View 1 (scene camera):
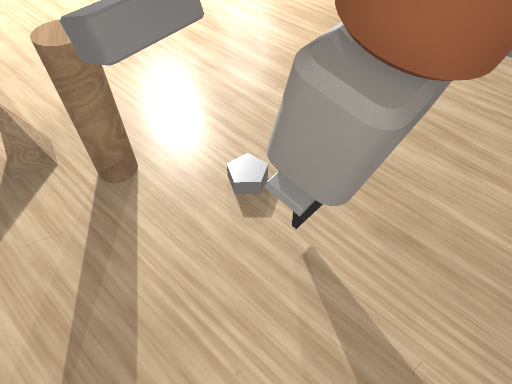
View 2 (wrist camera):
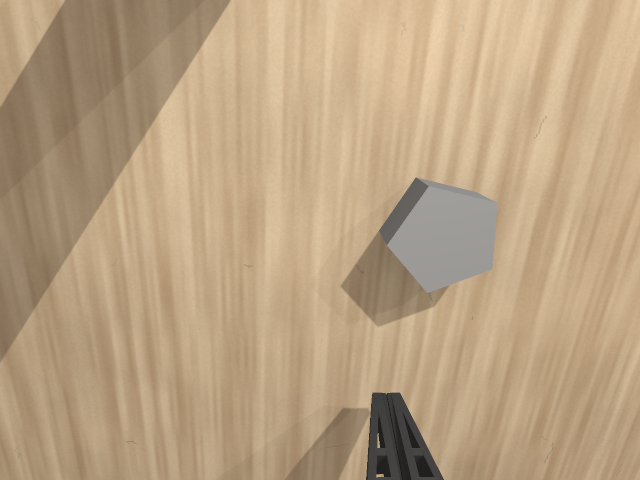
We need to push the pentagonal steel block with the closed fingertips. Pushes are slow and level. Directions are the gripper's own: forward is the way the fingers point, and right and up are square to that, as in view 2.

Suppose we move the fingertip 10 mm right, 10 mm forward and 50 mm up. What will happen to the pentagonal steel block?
It slides along with almost no turn.

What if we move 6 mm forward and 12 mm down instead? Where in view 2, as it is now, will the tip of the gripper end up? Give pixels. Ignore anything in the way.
(380, 403)

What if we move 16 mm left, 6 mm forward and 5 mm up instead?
(339, 374)

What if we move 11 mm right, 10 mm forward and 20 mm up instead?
(416, 336)

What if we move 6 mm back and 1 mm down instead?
(388, 413)

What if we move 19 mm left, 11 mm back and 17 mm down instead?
(331, 455)

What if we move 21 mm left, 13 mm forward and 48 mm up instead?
(328, 263)

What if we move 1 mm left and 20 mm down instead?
(378, 430)
